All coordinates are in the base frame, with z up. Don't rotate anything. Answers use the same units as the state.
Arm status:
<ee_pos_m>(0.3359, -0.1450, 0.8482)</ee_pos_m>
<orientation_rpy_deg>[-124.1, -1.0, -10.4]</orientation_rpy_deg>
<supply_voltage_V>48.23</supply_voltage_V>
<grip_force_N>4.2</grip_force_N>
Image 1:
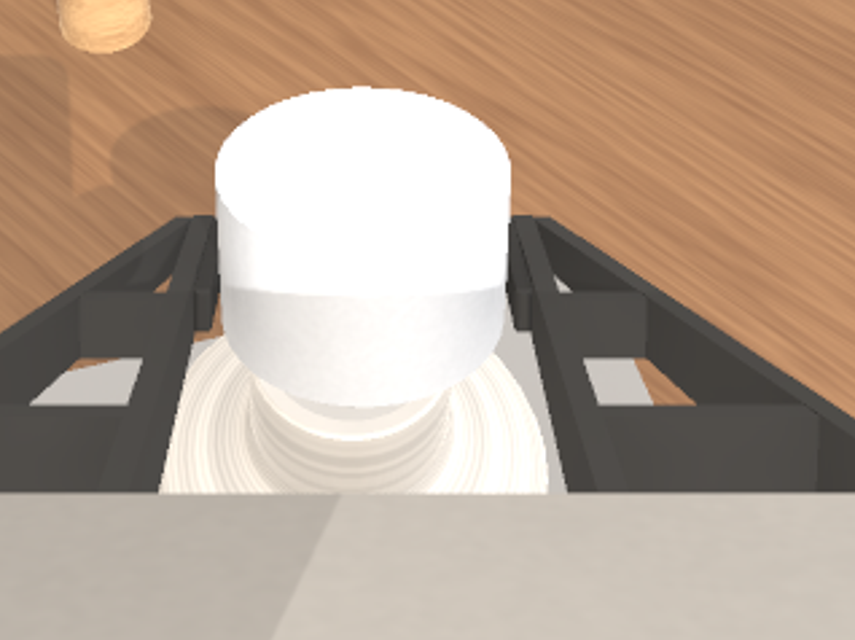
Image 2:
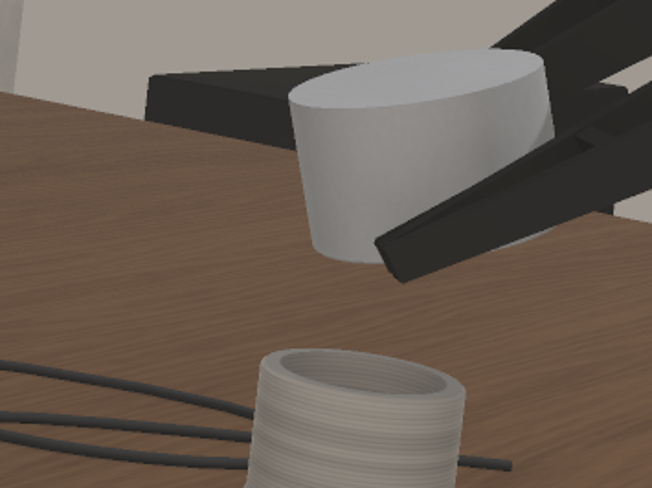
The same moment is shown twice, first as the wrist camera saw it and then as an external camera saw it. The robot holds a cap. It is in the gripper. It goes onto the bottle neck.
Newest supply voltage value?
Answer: 48.23 V

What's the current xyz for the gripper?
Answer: (0.3359, -0.1450, 0.8482)

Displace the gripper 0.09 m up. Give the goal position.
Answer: (0.3359, -0.1450, 0.9382)
